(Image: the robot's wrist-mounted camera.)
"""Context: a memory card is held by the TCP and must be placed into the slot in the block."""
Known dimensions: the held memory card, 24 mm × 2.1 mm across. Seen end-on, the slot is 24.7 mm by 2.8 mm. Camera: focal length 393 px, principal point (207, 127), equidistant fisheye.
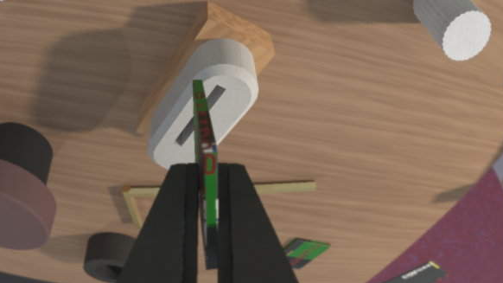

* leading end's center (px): (198, 129)
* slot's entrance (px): (197, 117)
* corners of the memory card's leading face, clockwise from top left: (192, 79), (201, 79), (204, 174), (195, 174)
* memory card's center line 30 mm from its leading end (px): (210, 209)
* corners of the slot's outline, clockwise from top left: (216, 84), (226, 89), (181, 146), (172, 143)
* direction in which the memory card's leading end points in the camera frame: [-0.08, -0.43, 0.90]
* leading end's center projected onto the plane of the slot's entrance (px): (199, 90)

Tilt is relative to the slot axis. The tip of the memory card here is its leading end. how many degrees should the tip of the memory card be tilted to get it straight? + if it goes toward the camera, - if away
+19.6°

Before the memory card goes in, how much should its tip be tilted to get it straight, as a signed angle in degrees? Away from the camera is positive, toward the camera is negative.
-19.6°

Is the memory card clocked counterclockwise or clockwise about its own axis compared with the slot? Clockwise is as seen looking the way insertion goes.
counterclockwise

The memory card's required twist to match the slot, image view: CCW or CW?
CW

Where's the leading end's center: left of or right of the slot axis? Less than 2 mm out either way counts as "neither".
neither

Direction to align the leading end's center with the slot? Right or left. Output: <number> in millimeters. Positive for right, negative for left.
-0.2

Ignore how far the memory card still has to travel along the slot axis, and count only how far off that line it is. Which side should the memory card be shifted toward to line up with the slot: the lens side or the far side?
the far side

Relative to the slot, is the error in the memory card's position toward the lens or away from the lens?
Toward the lens

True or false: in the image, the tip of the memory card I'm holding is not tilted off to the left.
False
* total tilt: 20.0 degrees
